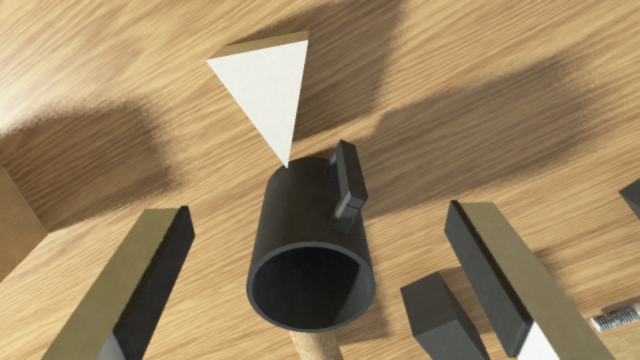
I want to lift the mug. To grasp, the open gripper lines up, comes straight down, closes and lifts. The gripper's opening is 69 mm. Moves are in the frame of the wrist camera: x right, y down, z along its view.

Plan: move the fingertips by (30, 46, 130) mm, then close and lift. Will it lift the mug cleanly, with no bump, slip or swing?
Yes.

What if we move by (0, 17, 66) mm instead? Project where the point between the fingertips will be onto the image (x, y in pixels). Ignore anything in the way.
(320, 238)

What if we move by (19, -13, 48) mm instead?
(365, 173)
